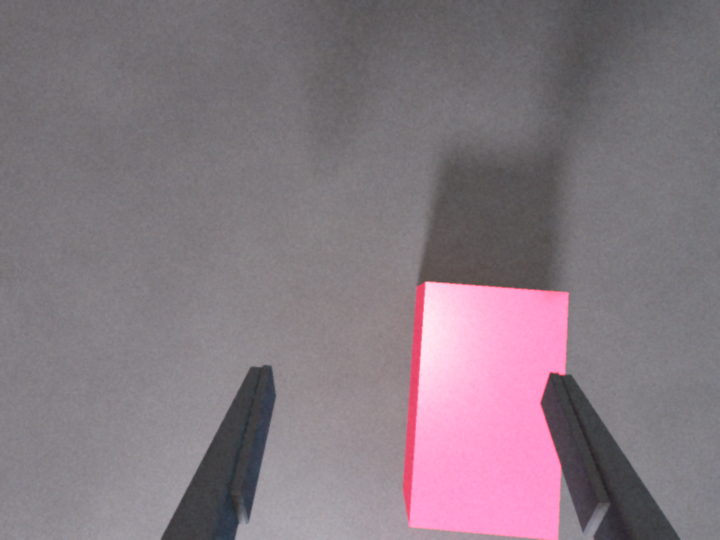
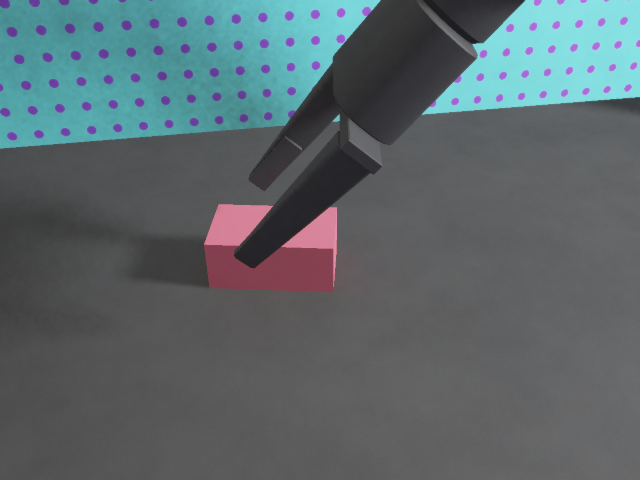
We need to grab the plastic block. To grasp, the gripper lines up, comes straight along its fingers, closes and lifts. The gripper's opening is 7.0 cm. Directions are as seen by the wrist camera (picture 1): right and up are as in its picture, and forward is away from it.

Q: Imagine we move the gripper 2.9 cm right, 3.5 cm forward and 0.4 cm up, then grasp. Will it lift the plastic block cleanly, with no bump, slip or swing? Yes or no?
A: Yes
